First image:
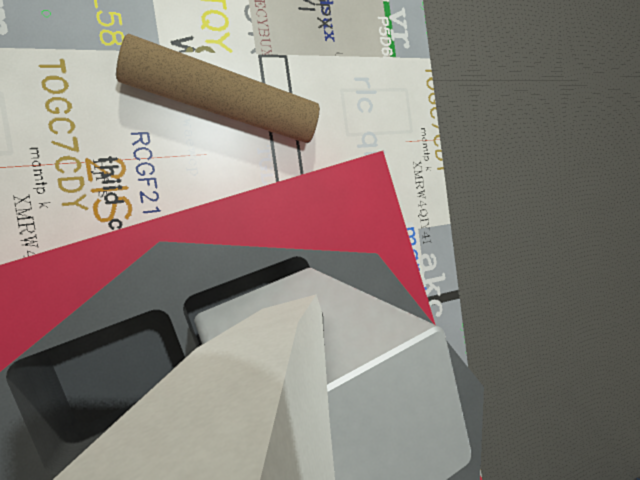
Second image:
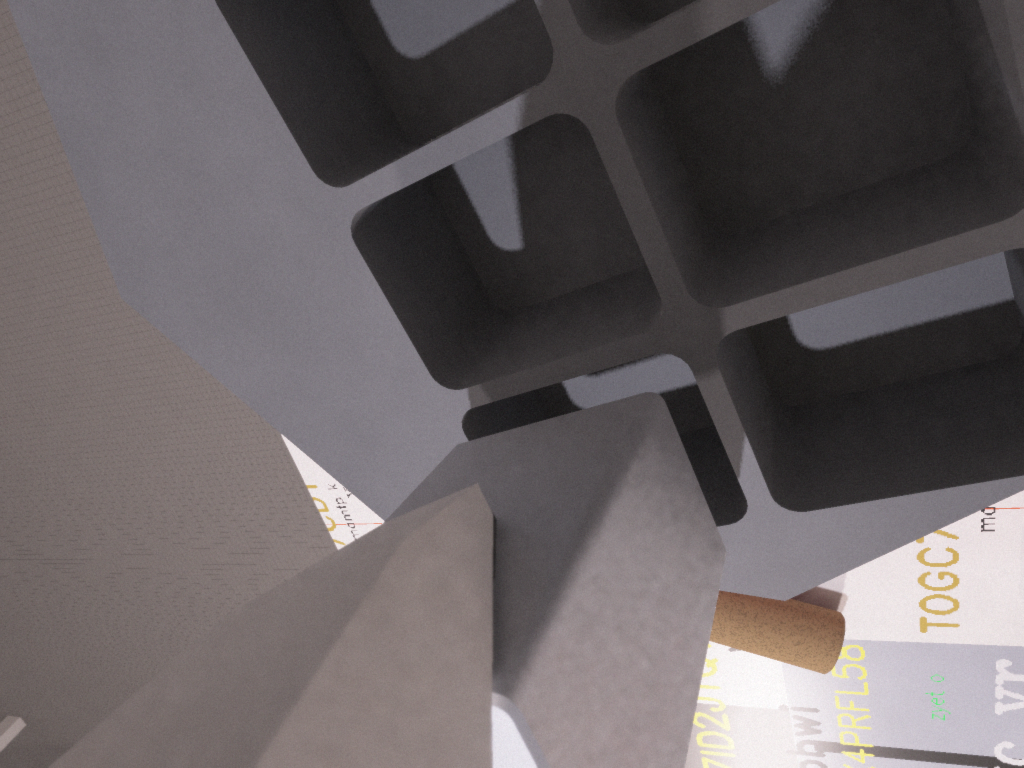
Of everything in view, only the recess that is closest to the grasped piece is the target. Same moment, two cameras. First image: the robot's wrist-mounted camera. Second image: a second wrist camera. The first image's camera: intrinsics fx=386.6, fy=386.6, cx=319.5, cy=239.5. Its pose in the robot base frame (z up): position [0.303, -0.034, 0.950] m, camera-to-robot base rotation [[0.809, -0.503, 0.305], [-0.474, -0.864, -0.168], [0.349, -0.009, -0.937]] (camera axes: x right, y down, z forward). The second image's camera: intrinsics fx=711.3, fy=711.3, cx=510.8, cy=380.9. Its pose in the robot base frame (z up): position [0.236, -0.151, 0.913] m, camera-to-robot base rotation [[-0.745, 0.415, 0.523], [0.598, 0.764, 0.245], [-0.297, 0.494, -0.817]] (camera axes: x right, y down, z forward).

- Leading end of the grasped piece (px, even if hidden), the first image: (271, 333)
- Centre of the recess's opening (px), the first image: (262, 324)
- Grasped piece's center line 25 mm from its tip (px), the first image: (291, 357)
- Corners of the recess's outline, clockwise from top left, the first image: (178, 299), (305, 252), (335, 345), (216, 402)
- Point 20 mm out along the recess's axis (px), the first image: (273, 334)
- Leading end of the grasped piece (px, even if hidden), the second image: (583, 498)
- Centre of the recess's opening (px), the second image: (599, 465)
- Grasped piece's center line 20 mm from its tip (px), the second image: (554, 552)
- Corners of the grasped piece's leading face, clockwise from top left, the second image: (455, 447), (657, 391), (725, 555), (523, 585)
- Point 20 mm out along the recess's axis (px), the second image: (580, 521)
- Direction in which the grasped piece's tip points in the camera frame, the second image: [0.37, -0.38, 0.85]
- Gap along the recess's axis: 14.0 mm
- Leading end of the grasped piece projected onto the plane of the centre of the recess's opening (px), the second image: (596, 461)
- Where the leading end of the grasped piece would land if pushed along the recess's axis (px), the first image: (263, 326)
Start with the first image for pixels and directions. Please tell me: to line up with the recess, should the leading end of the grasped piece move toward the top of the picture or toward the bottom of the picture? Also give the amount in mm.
1.2 mm up
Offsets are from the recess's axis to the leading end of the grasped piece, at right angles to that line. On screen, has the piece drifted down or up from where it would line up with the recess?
Down
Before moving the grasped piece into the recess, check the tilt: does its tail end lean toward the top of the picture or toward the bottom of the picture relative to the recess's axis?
Down
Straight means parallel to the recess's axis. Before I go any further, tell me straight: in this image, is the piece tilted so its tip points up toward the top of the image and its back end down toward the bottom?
Yes
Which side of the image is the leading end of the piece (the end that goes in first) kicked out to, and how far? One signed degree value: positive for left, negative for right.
4°
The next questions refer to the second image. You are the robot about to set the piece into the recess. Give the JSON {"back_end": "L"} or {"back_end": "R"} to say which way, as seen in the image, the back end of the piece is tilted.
{"back_end": "L"}
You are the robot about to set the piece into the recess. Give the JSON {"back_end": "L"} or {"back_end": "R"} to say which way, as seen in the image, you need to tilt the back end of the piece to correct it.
{"back_end": "R"}
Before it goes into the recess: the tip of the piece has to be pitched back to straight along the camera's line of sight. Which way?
Toward the lens
